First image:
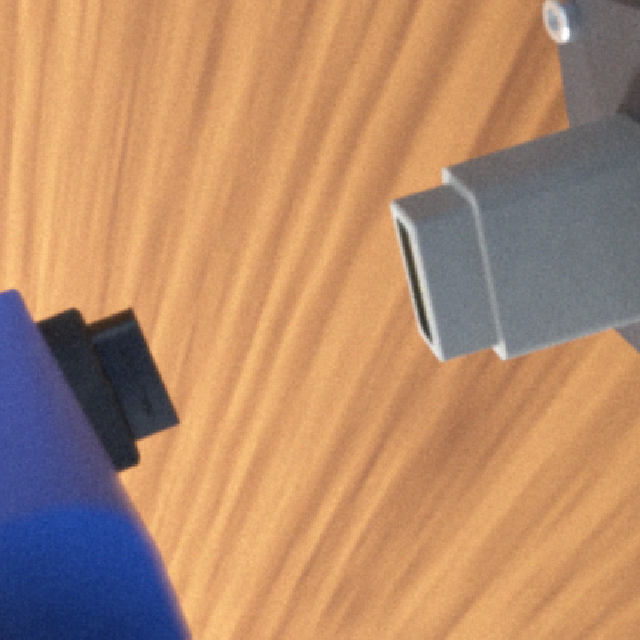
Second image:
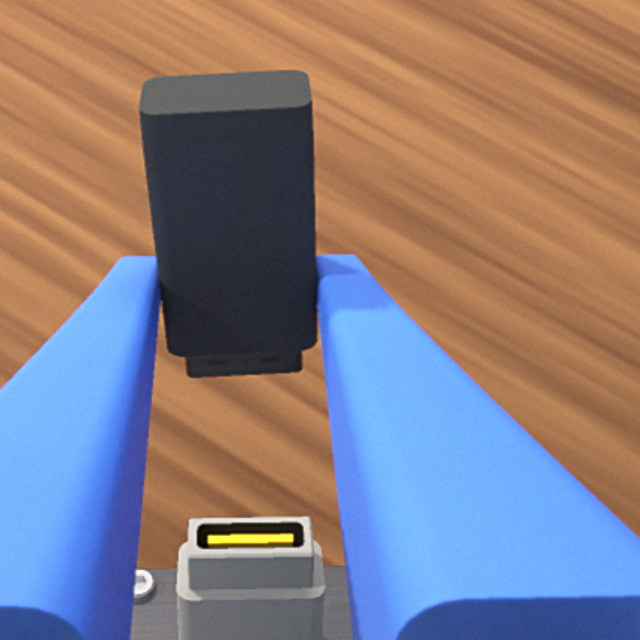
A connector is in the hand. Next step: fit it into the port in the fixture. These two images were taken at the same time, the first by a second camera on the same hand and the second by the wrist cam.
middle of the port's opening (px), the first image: (414, 282)
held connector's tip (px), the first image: (156, 365)
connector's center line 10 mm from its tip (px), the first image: (88, 393)
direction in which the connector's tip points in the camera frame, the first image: [0.92, -0.38, -0.05]
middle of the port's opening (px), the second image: (250, 535)
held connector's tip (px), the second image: (244, 364)
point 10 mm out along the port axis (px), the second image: (250, 490)
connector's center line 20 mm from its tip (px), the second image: (237, 261)
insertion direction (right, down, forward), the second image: [0.00, 0.91, 0.40]
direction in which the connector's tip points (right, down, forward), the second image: [0.05, 0.87, 0.49]
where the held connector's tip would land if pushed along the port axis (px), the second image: (245, 534)
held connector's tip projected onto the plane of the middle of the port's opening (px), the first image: (415, 287)

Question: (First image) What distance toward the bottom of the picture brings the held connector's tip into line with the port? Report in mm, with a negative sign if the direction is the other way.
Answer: -1

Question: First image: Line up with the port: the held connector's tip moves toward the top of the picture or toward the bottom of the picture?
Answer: up

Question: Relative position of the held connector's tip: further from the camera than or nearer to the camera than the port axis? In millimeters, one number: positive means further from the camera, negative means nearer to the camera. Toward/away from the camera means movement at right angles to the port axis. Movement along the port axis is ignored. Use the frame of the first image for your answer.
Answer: 1

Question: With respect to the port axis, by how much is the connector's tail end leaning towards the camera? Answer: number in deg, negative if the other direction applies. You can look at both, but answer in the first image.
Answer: 3

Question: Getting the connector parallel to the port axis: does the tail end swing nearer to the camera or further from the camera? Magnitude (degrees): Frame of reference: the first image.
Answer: 3° further

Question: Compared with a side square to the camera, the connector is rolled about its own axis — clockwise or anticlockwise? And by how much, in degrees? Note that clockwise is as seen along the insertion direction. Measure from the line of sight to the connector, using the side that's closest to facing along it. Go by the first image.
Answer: 31° clockwise

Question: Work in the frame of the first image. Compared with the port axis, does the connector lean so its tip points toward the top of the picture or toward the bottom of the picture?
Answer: up

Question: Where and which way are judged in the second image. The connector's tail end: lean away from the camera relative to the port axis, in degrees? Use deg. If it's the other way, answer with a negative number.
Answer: -5

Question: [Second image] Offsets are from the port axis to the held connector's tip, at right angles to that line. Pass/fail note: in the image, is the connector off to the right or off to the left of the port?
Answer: Off to the left

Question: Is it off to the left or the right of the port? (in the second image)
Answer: left
